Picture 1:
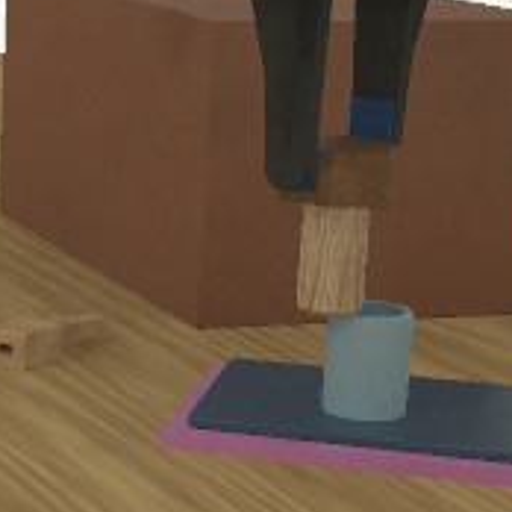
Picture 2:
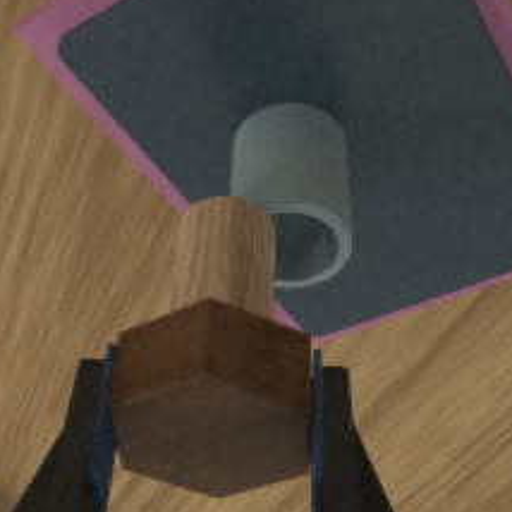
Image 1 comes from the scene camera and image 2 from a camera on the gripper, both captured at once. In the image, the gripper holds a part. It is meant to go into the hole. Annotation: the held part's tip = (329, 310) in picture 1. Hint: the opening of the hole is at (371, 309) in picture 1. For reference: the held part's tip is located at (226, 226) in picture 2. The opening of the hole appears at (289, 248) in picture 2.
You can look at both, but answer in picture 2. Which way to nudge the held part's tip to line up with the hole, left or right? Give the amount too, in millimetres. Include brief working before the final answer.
Leading end at (226, 226), hole at (289, 248)
Gap along the axis ≈ 0.1 mm
Pushed straight in, it lands at (226, 226)
Its miss has a component of 63.4 px left
Scale that way ≈ 5.76 px/mm
Offset = 63.4 / 5.76 = 11.0 mm
Answer: Right, 11.0 mm
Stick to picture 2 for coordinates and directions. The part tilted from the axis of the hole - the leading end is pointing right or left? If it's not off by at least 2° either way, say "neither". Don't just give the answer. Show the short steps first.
Leading end at (226, 226)
30 mm back along its center line: (216, 367)
If it were straight, that would be at (216, 367)
The difference has a component of 0.0 px left
At about 6.65 px/mm, that's 0.0 / 6.65 = 0.0 mm
Its back end leans asin(0.0 / 30) = 0° that way
Answer: neither
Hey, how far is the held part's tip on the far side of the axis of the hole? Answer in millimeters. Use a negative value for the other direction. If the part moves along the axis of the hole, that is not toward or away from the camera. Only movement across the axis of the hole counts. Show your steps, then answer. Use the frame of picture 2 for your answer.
Picture 2: leading end at (226, 226), hole at (289, 248)
Picture 1: leading end at (329, 310), hole at (371, 309)
Let g be the gap along the axis, d the offset away from picture 2's camera, and s the offset to the right in picture 2
s ≈ -11.0 mm
In picture 2 it looks -3.7 mm out along the axis: 0.72 g + 0.69 d + 0.03 s = -3.7
In picture 1 it looks -1.1 mm out along the axis: 0.98 g - 0.14 d + 0.17 s = -1.1
Solving: g = 0.1 mm, d = -5.0 mm
Answer: -5.0
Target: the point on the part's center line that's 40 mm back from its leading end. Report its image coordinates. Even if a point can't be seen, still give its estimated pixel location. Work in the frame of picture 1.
(340, 157)
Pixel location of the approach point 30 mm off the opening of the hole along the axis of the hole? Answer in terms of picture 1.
(380, 195)
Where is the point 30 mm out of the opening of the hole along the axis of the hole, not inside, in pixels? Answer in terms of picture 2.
(288, 388)
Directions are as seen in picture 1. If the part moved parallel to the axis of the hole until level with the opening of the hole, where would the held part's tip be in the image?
(329, 310)
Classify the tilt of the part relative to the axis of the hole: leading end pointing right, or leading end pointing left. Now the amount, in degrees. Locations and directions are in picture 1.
0°
